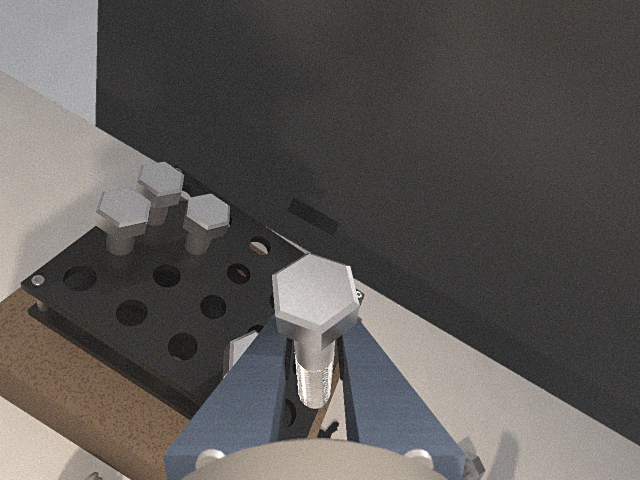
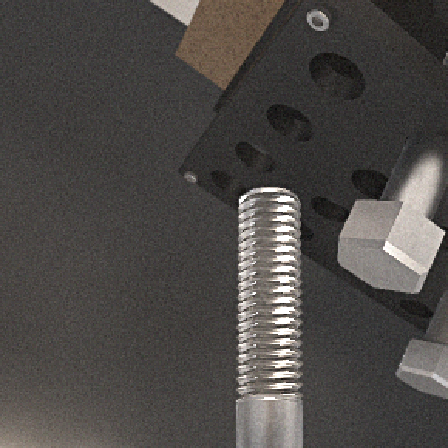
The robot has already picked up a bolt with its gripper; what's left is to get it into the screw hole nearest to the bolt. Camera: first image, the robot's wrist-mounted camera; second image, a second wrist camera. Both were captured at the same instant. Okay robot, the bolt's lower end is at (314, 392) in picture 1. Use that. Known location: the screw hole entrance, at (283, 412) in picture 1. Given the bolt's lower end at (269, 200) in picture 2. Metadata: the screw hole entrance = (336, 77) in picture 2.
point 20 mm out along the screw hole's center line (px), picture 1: (296, 404)
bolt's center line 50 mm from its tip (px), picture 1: (314, 353)
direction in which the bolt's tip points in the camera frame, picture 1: [0.00, 0.64, 0.77]
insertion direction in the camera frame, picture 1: [-0.42, 0.56, 0.71]
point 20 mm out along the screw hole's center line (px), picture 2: (306, 137)
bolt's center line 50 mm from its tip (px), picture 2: (269, 395)
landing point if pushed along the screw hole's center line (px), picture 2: (332, 77)
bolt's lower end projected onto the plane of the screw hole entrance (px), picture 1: (285, 411)
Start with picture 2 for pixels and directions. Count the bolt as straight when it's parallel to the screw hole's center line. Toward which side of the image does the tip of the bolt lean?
Left
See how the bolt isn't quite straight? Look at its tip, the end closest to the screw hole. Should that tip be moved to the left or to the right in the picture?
Right
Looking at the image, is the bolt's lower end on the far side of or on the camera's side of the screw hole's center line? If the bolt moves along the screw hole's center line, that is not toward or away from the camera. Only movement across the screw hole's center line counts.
far side
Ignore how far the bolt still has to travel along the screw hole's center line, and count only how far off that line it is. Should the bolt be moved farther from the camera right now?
No
